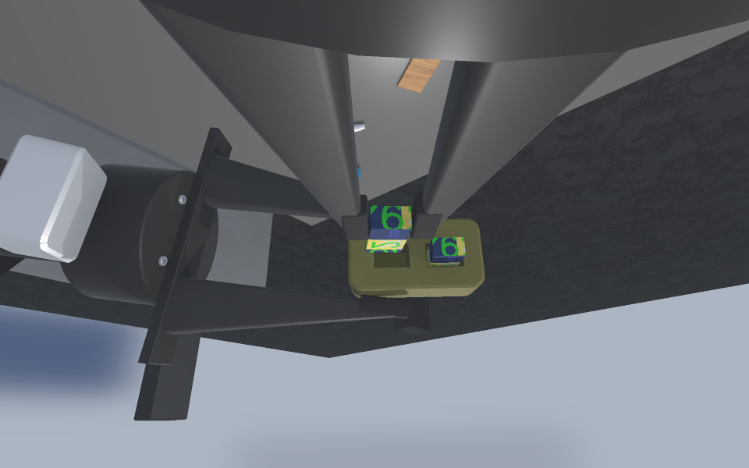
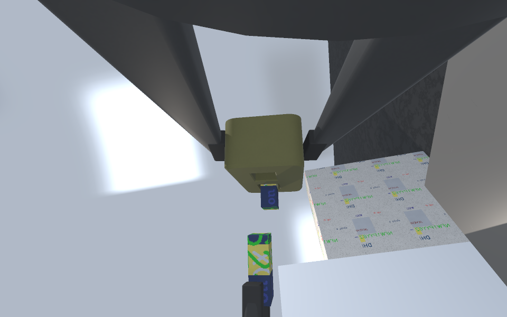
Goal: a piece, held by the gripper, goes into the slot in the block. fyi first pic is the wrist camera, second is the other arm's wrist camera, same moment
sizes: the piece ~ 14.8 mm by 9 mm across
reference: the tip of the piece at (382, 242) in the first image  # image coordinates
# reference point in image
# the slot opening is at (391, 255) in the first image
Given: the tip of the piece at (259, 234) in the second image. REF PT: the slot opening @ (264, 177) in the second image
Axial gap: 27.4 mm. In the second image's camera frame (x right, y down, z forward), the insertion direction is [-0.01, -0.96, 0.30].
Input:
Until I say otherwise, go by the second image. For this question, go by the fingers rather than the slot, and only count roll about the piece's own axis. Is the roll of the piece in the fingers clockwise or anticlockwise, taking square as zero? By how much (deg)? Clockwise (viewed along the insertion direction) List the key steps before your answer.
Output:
Across its leading end, its midline runs from (250, 234) to (269, 233)
Square in the fingers, that would run from (250, 234) to (269, 233)
So it's rolled about 0°
=> 0°
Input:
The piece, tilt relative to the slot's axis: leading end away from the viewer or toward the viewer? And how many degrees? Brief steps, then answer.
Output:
If it were straight, the piece would be seen about 88° from end-on
It's seen about 94° from end-on
Its tail end leans 94 - 88 = 6° away from the viewer, so its leading end points toward the viewer
=> Toward, 6°
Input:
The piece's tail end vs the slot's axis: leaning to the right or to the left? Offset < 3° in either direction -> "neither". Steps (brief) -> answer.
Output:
Leading end at (259, 234)
10 mm back along its center line: (260, 257)
If it were straight, that would be at (260, 257)
The difference has a component of 0.3 px to the right
At about 2.25 px/mm, that's 0.3 / 2.25 = 0.1 mm
Its tail end leans asin(0.1 / 10) = 1° that way, so its leading end points to the left
=> neither
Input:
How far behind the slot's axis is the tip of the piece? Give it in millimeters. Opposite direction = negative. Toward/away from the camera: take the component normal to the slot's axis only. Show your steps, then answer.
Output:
The second image: leading end at (259, 234), slot at (264, 177)
The first image: leading end at (382, 242), slot at (391, 255)
Let g be the gap along the axis, d the offset away from the second image's camera, and s the offset to the right in the second image
s ≈ -2.7 mm
In the second image it looks 25.7 mm out along the axis: 0.97 g + 0.23 d = 25.7
In the first image it looks -4.2 mm across the axis (right is positive): 1.0 d - 0.03 s = -4.2
Solving: g = 27.5 mm, d = -4.3 mm
=> -4.3
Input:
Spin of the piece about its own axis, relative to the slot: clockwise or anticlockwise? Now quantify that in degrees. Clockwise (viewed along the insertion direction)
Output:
0°
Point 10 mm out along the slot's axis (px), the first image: (392, 249)
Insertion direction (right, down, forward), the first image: [0.00, 0.34, 0.94]
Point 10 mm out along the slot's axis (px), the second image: (265, 197)
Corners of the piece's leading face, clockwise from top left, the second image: (247, 235), (252, 233), (271, 232), (268, 235)
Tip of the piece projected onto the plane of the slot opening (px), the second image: (258, 175)
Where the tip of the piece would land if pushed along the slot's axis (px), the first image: (382, 259)
